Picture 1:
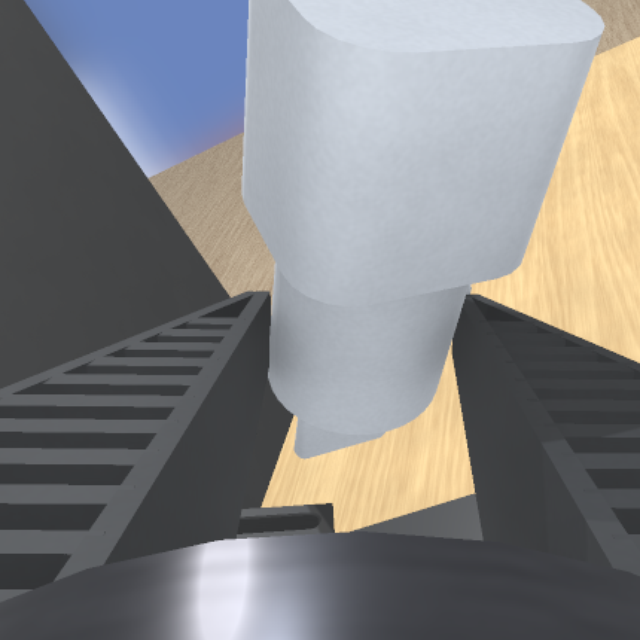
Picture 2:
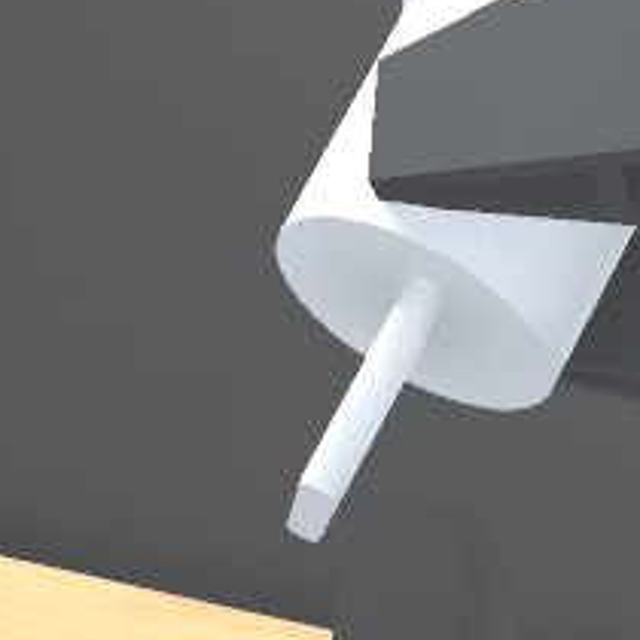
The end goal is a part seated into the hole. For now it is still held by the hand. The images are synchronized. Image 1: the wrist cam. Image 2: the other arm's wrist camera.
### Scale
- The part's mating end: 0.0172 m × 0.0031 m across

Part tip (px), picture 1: (340,441)
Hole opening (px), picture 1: (264,523)
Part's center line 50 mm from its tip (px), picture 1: (385,205)
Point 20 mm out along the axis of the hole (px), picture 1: (253,416)
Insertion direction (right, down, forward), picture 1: [0.01, 0.91, 0.42]
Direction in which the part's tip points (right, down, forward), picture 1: [-0.15, 0.72, 0.68]
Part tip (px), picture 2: (308,514)
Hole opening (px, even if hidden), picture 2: (443,543)
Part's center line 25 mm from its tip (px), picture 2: (447,256)
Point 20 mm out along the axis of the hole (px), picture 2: (476,271)
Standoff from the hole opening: 5 mm
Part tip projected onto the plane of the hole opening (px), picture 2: (301,573)
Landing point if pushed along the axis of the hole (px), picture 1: (341,464)
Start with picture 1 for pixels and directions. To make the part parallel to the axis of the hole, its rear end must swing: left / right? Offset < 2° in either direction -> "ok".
Left
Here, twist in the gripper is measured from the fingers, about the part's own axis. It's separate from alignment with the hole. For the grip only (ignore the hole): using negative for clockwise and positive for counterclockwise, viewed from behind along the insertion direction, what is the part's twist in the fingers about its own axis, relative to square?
25°
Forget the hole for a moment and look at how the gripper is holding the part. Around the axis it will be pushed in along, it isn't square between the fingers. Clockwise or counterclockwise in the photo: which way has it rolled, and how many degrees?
counterclockwise, 25 degrees
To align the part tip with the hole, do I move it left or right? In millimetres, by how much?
Left, 13 mm
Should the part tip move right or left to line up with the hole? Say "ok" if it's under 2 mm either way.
Left
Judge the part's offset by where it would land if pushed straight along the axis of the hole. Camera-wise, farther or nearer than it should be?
Farther
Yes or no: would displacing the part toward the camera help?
Yes
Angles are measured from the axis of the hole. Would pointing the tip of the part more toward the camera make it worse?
No
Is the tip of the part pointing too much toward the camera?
No
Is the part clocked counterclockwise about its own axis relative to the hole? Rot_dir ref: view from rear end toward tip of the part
Yes
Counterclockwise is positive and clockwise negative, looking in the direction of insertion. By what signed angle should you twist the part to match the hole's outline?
-21°
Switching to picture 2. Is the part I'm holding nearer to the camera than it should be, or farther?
It's farther than it should be.
